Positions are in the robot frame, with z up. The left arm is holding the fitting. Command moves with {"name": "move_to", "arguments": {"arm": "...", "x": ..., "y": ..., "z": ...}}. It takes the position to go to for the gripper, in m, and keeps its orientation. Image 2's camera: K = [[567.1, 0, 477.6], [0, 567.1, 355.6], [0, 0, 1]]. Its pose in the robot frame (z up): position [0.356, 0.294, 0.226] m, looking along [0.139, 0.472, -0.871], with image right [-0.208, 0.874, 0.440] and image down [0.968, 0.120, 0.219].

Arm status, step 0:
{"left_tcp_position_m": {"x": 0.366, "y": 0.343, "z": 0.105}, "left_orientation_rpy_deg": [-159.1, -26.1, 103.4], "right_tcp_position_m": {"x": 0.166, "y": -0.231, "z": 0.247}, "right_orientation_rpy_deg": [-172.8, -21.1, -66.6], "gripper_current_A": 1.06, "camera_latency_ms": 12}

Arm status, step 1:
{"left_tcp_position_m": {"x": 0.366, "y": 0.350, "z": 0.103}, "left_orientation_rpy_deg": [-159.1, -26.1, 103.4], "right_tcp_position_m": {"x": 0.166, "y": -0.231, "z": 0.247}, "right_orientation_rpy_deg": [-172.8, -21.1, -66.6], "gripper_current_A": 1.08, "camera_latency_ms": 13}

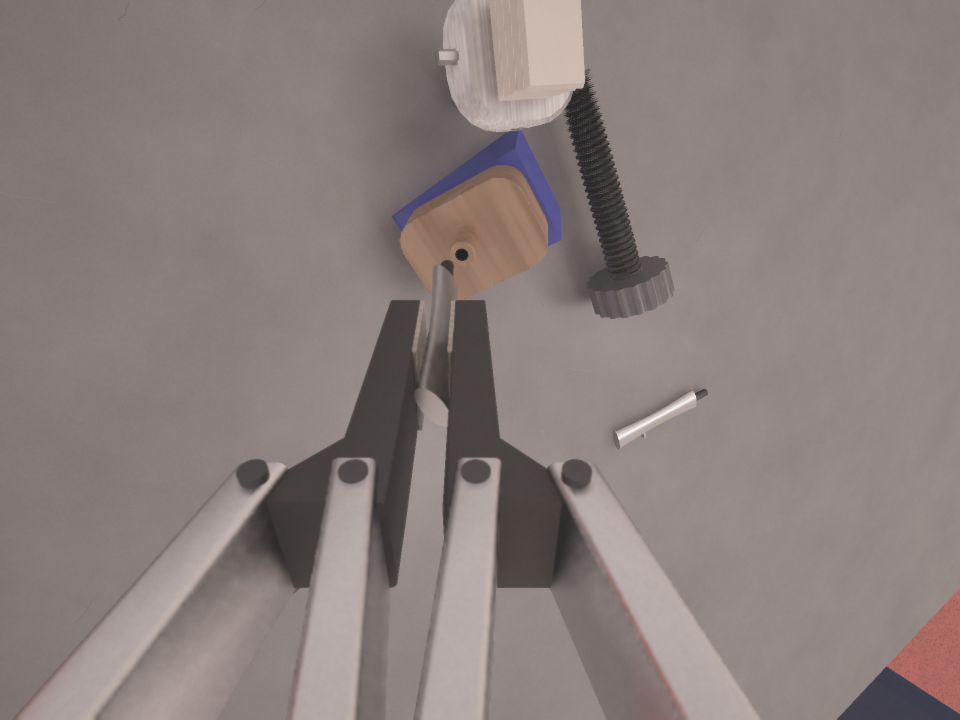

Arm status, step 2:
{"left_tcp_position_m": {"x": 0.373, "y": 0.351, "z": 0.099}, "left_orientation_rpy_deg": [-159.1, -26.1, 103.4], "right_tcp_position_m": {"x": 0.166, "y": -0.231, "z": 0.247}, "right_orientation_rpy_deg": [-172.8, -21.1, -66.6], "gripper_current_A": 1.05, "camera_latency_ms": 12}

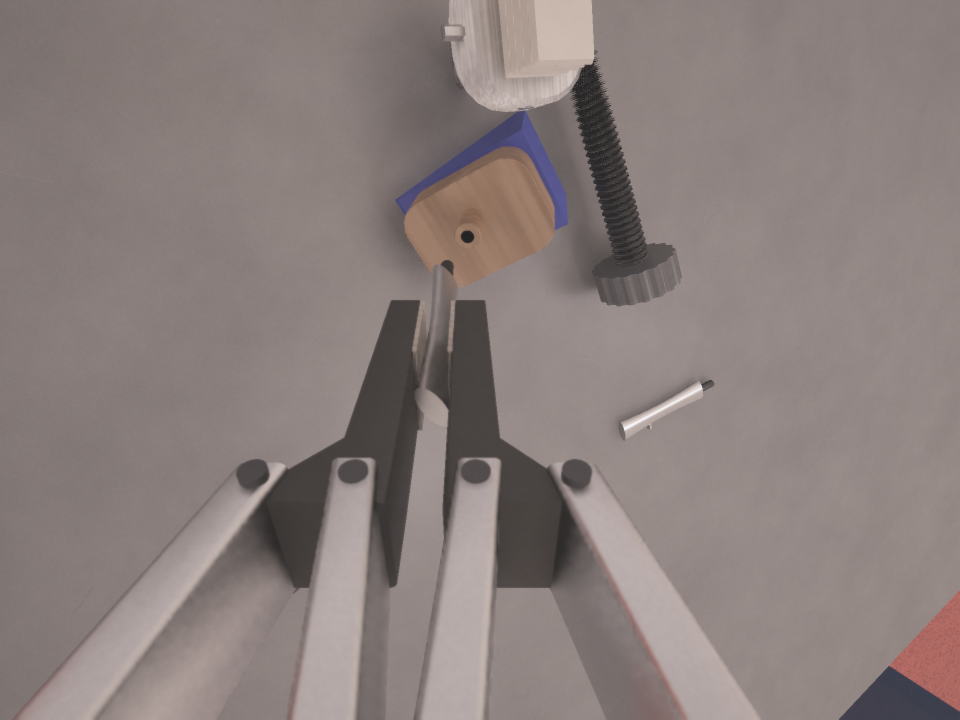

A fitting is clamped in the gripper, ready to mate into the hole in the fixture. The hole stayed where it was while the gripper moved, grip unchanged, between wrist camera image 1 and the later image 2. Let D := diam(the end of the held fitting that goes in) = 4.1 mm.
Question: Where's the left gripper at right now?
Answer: {"x": 0.373, "y": 0.351, "z": 0.099}

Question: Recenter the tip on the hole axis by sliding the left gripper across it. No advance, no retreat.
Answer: {"name": "move_to", "arguments": {"arm": "left", "x": 0.373, "y": 0.354, "z": 0.101}}

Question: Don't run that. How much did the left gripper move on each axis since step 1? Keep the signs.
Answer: {"x": 0.007, "y": 0.001, "z": -0.004}

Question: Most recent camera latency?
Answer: 12 ms
